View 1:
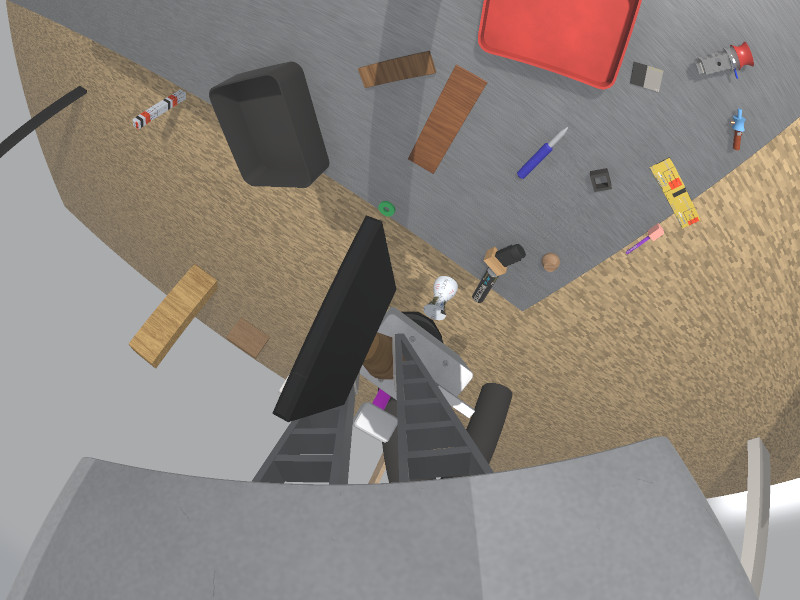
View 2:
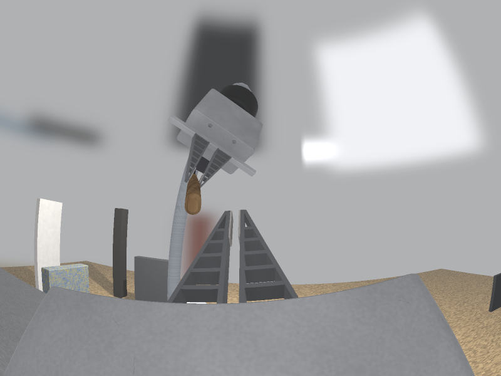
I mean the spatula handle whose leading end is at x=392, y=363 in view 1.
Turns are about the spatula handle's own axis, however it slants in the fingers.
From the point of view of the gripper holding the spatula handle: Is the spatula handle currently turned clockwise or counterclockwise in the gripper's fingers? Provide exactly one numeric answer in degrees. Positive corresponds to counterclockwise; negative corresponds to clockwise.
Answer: -28

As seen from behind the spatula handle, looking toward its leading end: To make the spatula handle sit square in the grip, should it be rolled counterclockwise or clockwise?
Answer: counterclockwise

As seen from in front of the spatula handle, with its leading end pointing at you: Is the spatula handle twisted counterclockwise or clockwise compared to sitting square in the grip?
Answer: counterclockwise

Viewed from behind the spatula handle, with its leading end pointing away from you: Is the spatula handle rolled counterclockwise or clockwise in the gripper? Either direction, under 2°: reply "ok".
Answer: clockwise
